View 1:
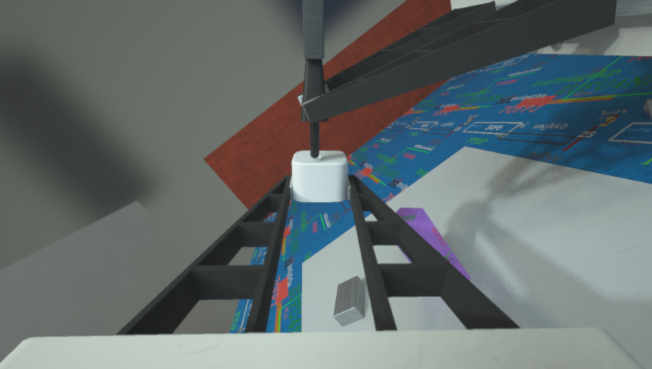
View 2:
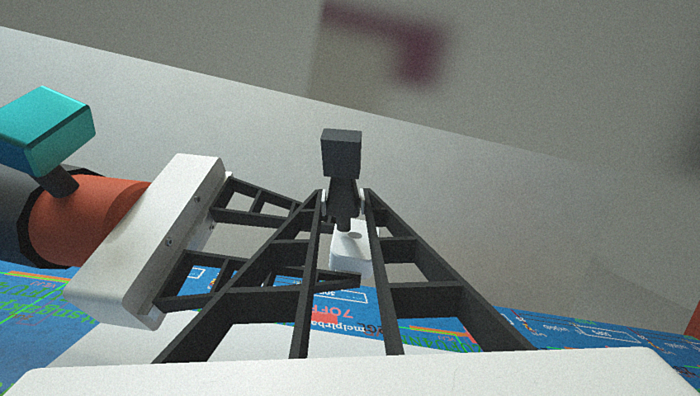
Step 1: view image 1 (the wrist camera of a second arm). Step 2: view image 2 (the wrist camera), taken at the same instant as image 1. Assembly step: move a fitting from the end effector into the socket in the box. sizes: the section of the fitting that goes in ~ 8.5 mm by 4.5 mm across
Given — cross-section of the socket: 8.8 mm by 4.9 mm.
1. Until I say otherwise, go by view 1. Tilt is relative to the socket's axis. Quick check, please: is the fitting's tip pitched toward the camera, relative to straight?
No
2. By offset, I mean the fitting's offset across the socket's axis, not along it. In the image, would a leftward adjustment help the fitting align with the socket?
No
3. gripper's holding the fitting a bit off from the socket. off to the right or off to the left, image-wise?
to the left
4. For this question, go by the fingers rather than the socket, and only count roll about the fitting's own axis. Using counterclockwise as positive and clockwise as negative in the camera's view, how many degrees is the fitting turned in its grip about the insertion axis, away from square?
-9°
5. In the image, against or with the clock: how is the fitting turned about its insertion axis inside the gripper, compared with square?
with the clock
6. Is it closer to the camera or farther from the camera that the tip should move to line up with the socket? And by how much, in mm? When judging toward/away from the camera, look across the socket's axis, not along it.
7 mm farther
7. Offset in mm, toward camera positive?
7 mm
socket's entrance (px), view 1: [316, 156]
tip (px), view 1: [314, 155]
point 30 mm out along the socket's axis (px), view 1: [316, 97]
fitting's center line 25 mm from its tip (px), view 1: [314, 104]
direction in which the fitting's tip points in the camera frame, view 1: [-0.01, 0.90, 0.43]
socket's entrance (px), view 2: [355, 235]
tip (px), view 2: [343, 229]
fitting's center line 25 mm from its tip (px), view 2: [342, 200]
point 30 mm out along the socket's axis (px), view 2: [361, 200]
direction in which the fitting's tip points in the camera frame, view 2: [0.00, 0.68, 0.73]
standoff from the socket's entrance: 3 mm
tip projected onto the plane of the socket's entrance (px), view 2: [343, 231]
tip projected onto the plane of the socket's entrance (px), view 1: [314, 160]
